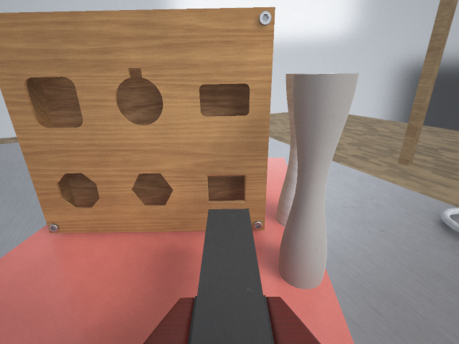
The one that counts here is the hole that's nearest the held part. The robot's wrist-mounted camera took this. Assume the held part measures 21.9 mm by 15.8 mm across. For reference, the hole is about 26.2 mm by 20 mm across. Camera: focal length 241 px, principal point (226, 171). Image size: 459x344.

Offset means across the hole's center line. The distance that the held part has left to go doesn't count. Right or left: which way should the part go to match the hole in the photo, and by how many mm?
Left, 1.4 mm
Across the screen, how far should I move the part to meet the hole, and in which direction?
1.4 mm to the left
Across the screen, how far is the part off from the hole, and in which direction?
1.4 mm to the right
